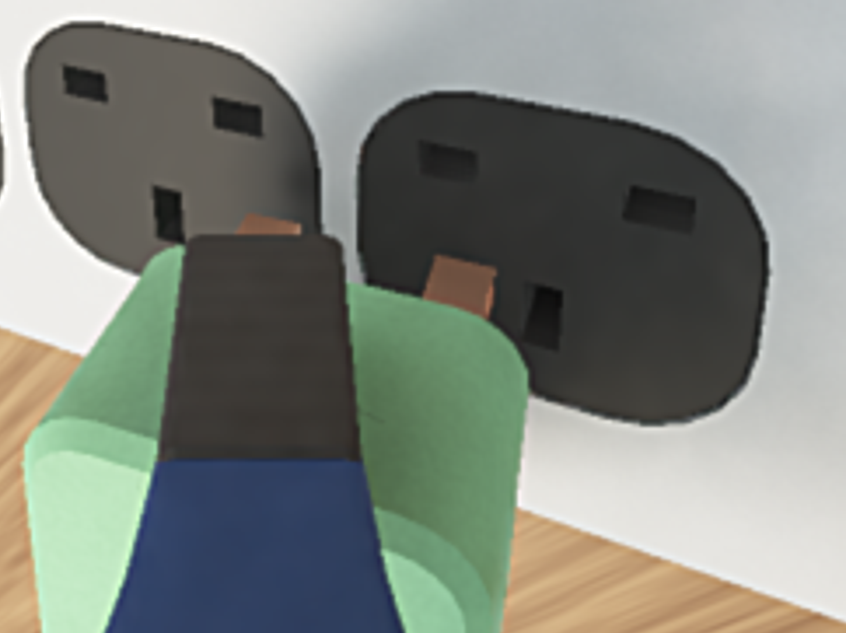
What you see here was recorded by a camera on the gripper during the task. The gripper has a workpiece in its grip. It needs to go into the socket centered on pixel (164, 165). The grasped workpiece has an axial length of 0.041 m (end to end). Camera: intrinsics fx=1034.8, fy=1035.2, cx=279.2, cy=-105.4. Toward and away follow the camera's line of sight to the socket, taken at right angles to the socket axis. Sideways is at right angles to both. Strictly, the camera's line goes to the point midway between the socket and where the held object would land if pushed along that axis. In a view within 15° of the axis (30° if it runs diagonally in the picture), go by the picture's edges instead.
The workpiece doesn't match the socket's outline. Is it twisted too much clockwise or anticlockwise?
clockwise
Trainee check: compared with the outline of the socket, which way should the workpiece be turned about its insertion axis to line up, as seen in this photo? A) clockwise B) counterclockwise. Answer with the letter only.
B
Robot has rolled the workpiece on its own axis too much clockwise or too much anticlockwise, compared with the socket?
clockwise
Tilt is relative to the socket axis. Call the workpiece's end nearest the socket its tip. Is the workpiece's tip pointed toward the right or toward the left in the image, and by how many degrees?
Toward the left, 4.9°
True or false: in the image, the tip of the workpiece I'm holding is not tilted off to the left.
False
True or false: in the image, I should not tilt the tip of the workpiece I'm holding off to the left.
True
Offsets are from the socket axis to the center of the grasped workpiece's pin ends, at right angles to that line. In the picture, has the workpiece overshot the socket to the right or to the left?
It has overshot to the right.
